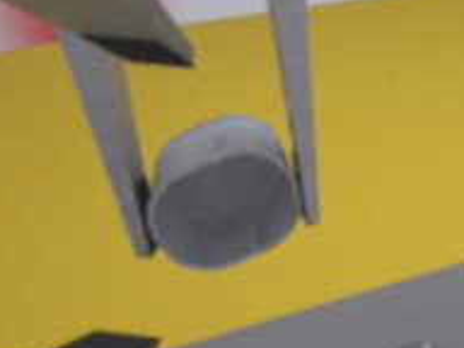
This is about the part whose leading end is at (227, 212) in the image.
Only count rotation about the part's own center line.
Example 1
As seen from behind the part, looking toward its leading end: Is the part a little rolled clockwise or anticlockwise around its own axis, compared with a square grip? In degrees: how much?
14° clockwise

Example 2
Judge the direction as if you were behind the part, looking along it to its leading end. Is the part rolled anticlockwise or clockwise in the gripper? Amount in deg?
14° clockwise
